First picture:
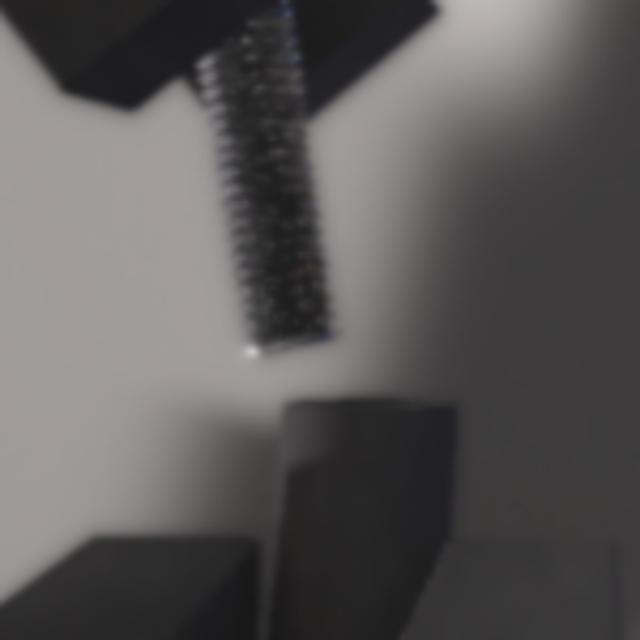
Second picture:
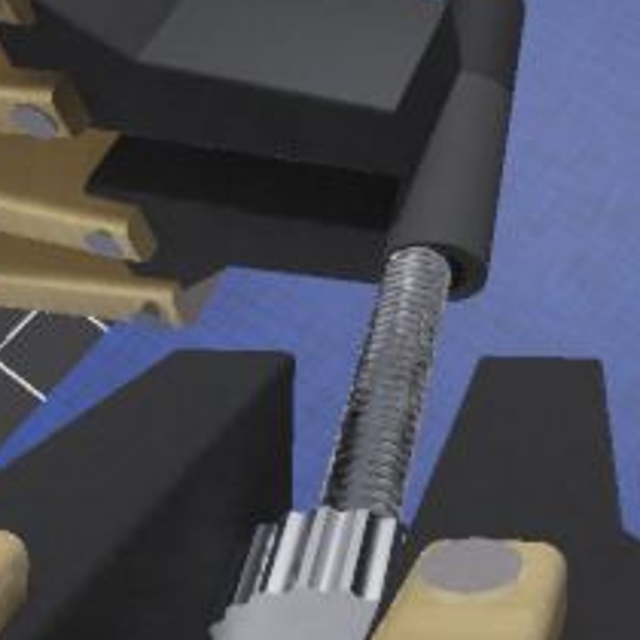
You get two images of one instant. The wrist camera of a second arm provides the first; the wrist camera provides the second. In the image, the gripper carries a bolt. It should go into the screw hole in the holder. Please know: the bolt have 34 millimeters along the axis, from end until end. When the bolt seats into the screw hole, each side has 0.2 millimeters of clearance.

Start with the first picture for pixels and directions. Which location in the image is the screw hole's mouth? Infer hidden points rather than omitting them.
(371, 401)
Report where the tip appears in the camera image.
(294, 349)
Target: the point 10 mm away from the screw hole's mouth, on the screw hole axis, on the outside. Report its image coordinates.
(381, 223)
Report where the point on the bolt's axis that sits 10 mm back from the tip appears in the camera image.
(267, 177)
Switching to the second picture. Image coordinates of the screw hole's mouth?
(434, 273)
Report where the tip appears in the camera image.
(418, 270)
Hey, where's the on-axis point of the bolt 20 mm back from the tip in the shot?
(371, 463)
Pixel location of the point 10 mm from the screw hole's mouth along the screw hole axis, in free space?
(416, 372)
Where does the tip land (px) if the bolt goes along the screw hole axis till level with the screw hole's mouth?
(423, 244)
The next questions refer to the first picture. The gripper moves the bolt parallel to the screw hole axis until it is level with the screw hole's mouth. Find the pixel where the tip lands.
(290, 400)
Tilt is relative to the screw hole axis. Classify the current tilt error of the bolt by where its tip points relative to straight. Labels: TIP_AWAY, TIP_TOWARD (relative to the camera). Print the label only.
TIP_TOWARD
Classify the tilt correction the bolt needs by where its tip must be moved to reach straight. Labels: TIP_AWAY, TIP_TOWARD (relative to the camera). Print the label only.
TIP_AWAY
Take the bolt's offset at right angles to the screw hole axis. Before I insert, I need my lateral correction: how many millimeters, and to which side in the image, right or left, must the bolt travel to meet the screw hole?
4.4 mm, right
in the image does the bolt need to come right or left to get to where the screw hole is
right
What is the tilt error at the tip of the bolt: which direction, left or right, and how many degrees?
Right, 13°
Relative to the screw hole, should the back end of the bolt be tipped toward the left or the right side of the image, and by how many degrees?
Toward the right side, 13 degrees
